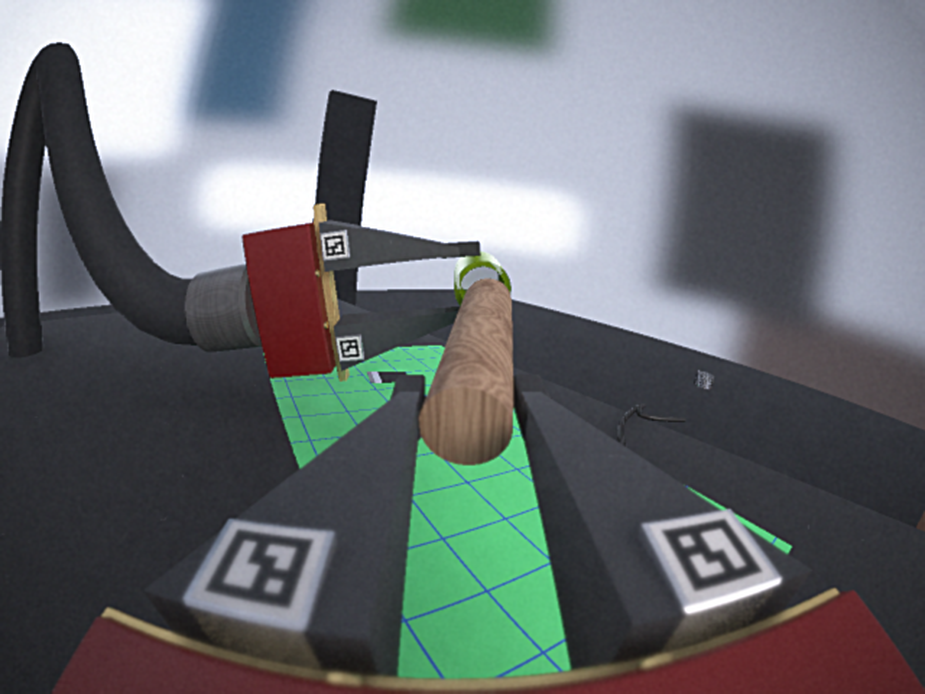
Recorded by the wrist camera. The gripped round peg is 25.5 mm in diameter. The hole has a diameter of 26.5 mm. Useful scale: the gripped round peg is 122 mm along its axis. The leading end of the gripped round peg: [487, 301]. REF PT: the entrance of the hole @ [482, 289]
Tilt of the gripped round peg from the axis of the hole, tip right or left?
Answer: right
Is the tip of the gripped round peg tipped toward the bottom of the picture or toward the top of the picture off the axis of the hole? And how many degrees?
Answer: up, 3°
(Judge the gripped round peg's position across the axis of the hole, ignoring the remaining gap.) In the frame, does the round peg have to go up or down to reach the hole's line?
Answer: It has to go up in the frame.
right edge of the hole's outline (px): [505, 289]
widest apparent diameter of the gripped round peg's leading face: 47 px
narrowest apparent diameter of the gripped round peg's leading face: 45 px
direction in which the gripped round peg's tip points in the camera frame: [0.11, -0.40, 0.91]
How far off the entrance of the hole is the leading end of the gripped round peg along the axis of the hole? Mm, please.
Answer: Can't tell exactly from nearly end-on: about 4 to 29 mm. A look from the side would help.
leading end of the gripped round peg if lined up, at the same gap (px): [485, 296]
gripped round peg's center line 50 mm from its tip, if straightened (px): [497, 328]
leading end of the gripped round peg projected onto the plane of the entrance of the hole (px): [485, 293]
